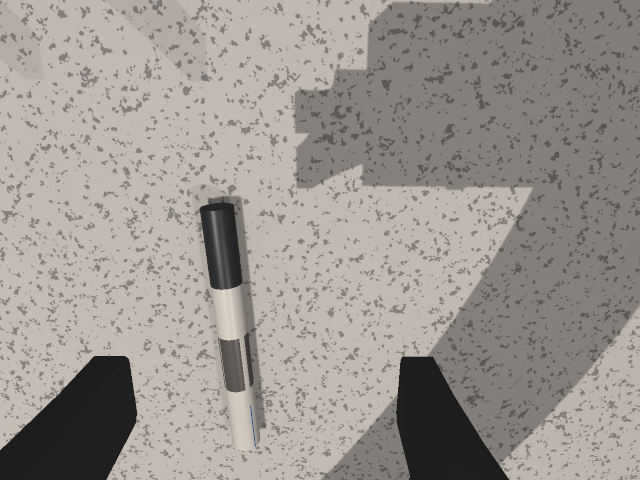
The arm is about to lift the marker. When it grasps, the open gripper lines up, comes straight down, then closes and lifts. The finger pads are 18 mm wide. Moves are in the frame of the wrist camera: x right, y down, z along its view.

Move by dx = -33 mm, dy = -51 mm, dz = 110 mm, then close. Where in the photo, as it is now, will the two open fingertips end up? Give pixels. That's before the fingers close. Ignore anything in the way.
(163, 202) and (288, 203)

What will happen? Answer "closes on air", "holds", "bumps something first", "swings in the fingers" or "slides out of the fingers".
holds

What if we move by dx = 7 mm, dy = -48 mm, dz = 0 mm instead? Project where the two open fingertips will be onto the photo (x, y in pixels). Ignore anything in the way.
(165, 173) and (429, 175)
